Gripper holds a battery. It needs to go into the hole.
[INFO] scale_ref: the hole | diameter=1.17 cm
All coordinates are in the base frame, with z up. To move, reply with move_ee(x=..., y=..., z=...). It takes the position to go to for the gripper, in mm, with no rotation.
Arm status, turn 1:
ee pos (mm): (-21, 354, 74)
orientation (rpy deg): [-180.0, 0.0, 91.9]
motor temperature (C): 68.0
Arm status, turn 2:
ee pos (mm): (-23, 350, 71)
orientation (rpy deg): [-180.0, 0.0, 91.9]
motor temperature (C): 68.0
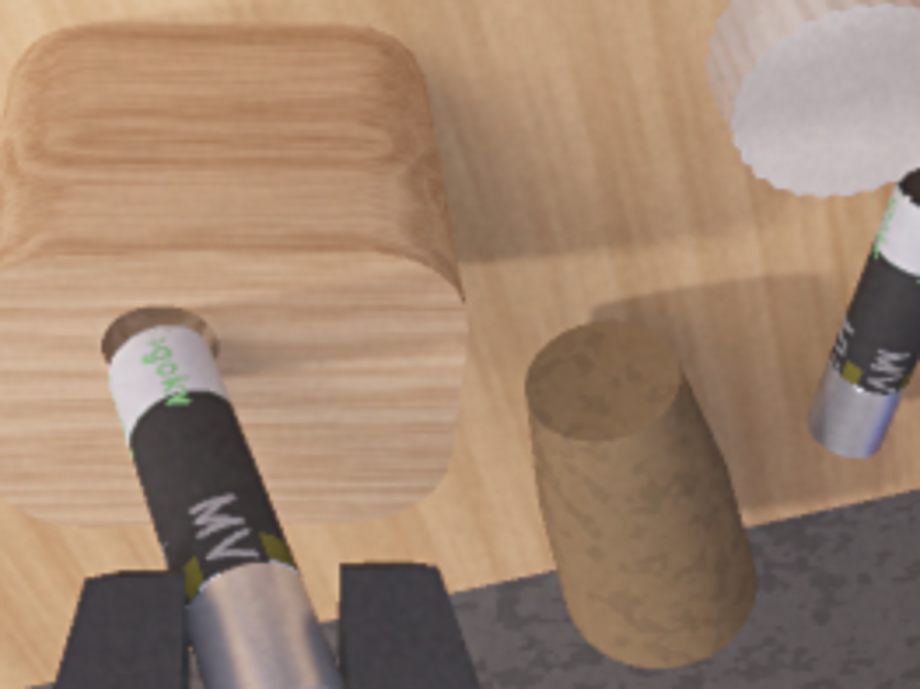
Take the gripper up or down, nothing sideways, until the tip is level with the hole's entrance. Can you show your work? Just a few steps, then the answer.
Now at (-23, 350, 71)
Move by (0, 0, -2)
x: -23 + 0 = -23
y: 350 + 0 = 350
z: 71 - 2 = 69
So: move_ee(x=-23, y=350, z=69)

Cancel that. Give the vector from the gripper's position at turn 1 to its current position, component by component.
(-2, -4, -3)

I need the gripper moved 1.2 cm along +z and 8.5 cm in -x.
move_ee(x=-108, y=350, z=83)
